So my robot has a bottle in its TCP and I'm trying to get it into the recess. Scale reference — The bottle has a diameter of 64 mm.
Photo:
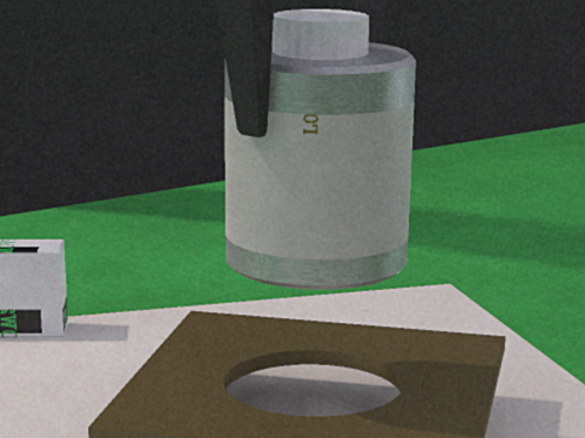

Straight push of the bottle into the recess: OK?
Yes. It's lined up and straight, so push it straight in.
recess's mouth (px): x=313, y=381
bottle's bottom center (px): x=316, y=263
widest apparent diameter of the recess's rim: 179 px
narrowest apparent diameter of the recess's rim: 66 px
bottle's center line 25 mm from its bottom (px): x=317, y=194
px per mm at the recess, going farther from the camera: 1.0
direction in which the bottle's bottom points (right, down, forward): [-0.02, 0.92, 0.38]
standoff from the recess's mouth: 45 mm
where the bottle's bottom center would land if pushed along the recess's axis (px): x=314, y=381
